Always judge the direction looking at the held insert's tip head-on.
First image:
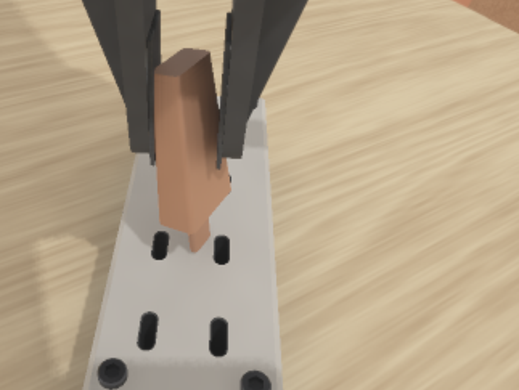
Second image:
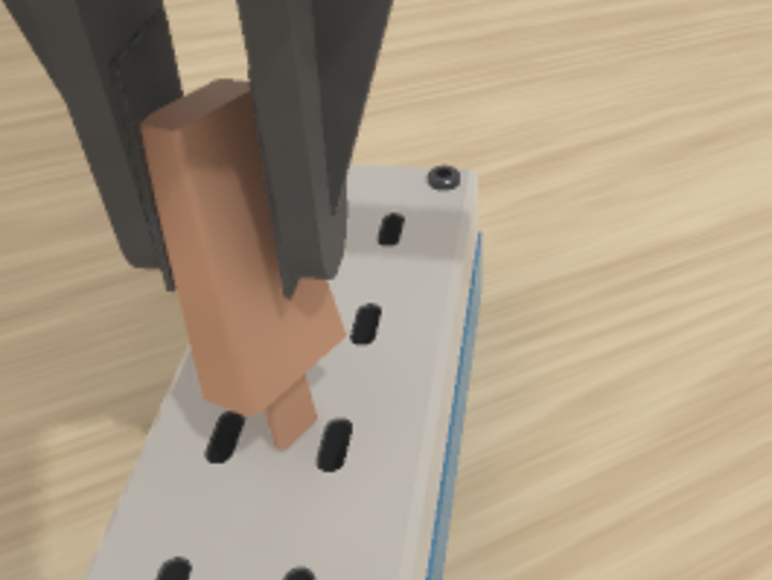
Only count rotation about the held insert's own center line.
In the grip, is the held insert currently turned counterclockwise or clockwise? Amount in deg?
27° counterclockwise
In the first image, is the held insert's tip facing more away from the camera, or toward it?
away
